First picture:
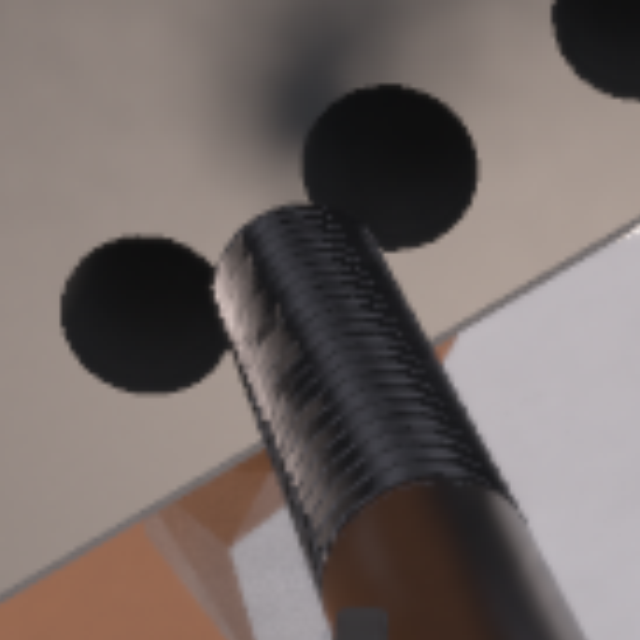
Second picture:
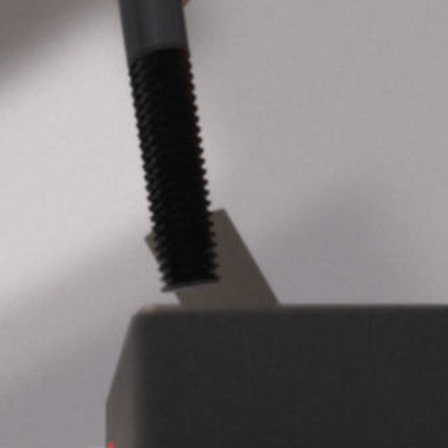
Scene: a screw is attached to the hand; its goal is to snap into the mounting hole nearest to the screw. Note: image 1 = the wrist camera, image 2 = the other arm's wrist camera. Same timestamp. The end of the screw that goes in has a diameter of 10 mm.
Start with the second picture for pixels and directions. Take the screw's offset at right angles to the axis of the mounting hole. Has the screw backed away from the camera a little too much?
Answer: Yes
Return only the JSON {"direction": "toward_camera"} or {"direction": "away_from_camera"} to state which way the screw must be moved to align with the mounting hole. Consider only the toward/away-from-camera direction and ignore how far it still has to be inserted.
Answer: {"direction": "toward_camera"}
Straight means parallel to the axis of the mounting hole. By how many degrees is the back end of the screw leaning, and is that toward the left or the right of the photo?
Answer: 6°, toward the left.
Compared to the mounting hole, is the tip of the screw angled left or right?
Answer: Right.
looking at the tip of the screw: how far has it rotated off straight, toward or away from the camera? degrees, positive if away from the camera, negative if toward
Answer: +14°
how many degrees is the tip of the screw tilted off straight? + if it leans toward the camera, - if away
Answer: -14°
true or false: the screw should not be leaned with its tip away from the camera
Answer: true
